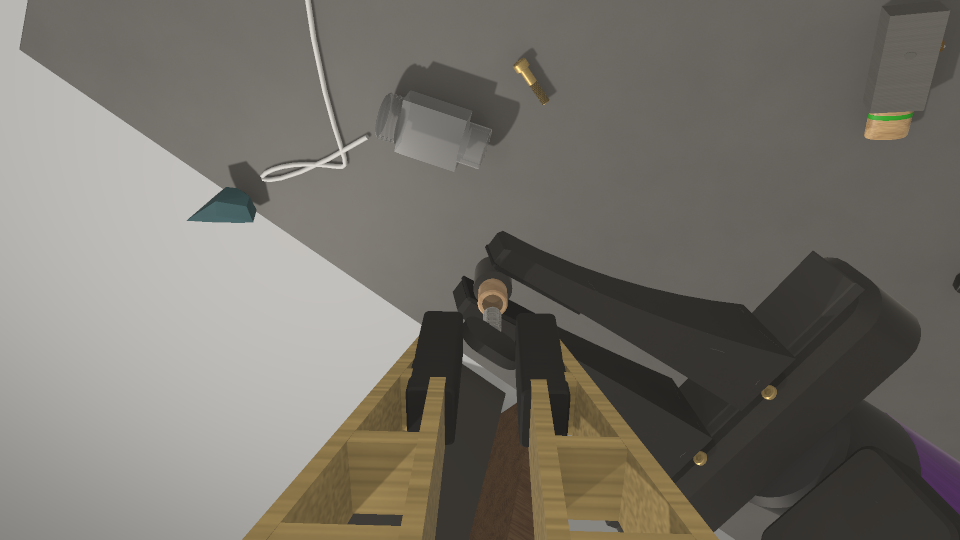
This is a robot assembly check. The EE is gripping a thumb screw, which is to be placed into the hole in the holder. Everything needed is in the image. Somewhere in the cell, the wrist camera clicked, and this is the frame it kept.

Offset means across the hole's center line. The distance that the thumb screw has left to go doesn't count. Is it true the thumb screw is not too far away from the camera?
No

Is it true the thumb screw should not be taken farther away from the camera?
Yes
